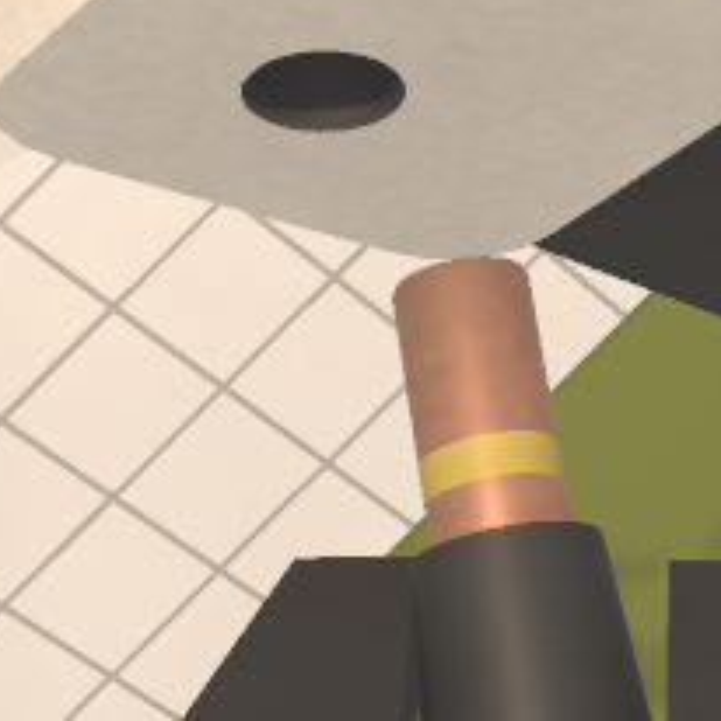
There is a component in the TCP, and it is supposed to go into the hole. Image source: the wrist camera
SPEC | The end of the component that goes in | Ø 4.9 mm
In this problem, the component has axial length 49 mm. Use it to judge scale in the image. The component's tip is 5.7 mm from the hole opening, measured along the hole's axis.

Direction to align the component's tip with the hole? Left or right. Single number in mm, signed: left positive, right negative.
4.7

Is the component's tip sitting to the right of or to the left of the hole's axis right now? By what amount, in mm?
4.7 mm right

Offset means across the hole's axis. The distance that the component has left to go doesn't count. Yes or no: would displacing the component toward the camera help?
Yes

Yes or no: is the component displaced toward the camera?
No

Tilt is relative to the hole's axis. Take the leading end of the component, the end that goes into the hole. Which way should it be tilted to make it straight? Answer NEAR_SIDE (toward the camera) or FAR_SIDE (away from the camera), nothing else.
FAR_SIDE

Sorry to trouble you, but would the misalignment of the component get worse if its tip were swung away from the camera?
No

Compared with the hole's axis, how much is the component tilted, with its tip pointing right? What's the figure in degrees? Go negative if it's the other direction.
-8

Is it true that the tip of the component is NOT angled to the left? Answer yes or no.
no

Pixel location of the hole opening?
(323, 92)

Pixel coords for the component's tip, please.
(459, 282)

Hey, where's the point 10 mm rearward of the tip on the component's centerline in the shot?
(506, 561)

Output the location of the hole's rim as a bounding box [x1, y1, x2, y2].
[247, 54, 399, 128]

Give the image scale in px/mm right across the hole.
28.4

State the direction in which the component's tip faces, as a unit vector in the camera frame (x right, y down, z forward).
[-0.17, -0.85, 0.49]

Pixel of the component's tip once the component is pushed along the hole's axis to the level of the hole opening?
(455, 140)
